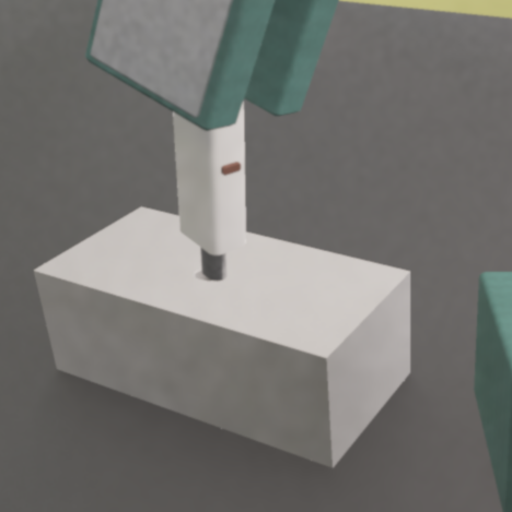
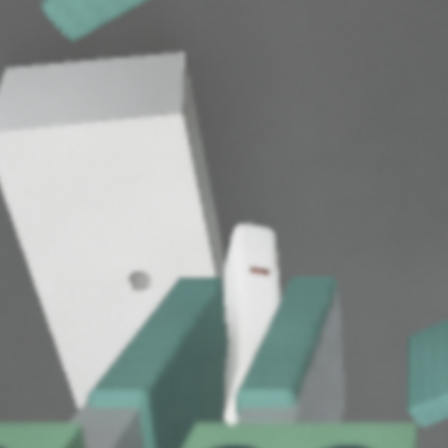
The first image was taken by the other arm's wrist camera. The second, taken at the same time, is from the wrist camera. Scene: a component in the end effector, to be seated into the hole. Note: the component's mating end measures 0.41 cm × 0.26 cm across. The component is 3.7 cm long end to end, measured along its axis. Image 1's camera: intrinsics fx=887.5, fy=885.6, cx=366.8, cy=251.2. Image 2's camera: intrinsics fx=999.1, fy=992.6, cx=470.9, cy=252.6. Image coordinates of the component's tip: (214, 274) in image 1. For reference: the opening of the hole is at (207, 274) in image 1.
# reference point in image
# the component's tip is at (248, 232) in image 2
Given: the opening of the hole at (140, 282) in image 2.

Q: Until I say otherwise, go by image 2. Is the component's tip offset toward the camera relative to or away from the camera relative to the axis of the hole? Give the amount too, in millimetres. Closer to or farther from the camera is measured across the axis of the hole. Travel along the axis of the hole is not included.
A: toward, 21 mm
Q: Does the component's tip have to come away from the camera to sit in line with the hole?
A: yes
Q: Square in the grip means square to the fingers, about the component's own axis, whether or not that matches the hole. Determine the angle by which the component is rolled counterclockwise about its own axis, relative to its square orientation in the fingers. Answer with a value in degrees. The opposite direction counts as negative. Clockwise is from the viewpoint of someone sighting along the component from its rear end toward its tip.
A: -18
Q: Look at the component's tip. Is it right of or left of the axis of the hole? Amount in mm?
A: right, 16 mm
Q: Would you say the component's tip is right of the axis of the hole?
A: yes
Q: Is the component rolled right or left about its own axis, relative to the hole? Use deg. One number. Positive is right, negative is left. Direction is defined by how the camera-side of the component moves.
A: +20
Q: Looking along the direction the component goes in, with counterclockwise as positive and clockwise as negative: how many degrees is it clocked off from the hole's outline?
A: -20°
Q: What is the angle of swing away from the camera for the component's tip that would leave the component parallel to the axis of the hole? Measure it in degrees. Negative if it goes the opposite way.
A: -5
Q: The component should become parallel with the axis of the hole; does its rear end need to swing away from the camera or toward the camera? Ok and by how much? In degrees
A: away, 5 degrees
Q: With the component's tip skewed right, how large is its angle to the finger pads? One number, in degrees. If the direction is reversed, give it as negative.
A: -12
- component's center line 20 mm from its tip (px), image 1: (208, 136)
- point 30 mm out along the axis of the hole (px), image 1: (185, 102)
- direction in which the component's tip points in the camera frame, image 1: [-0.06, 0.85, 0.52]
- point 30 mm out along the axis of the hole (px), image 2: (128, 414)
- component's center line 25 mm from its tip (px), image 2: (253, 334)
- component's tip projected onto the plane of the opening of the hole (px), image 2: (246, 177)
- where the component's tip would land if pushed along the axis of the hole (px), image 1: (225, 364)
